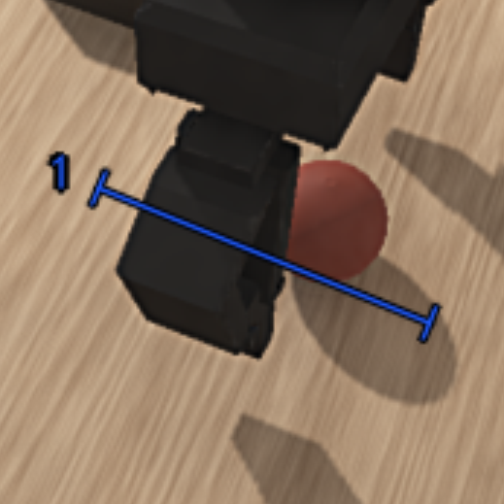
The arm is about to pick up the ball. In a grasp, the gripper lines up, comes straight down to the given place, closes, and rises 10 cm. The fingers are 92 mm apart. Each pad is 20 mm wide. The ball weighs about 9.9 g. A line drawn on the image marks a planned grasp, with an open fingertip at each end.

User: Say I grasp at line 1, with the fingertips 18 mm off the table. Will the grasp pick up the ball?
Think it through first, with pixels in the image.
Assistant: Open fingertips: [98, 188] and [429, 323]
Way in: clear.
The fingers overlap it by 11 mm from their tips.
They only catch its edge, so the first finger pushes it aside.
Answer: No.
